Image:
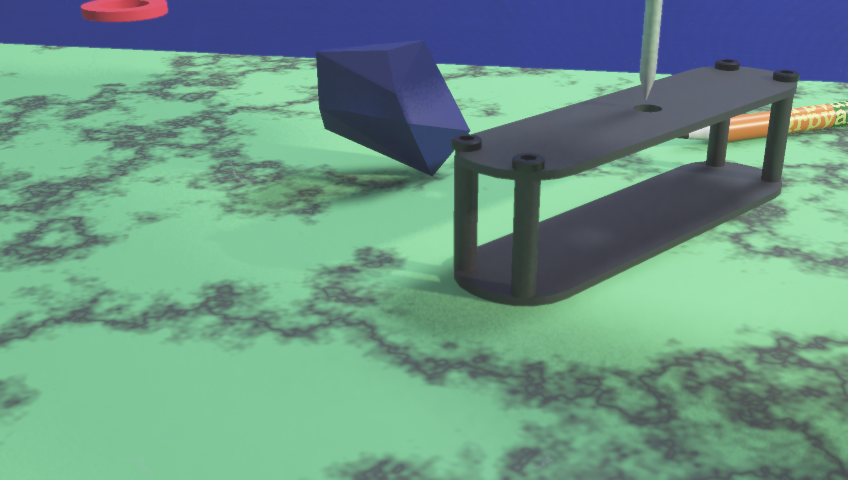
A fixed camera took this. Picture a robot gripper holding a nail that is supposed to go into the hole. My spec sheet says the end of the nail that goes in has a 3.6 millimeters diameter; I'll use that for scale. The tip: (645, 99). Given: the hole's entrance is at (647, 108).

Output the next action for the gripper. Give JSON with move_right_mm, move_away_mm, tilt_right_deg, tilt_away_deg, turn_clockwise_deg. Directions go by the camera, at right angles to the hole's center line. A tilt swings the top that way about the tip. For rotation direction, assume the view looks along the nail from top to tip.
{"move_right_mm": 0.7, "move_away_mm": 0.1, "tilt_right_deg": 0, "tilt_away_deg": 1, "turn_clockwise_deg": 0}

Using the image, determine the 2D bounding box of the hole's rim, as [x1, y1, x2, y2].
[633, 104, 662, 112]

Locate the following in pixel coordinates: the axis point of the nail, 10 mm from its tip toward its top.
(649, 55)

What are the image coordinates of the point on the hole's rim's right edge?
(662, 109)

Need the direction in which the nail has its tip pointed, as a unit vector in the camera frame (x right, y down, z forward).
[0.01, 0.91, 0.41]

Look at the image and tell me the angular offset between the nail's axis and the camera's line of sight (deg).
74

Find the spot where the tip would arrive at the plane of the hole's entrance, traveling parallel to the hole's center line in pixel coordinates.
(644, 108)

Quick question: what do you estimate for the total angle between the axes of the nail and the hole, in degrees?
1
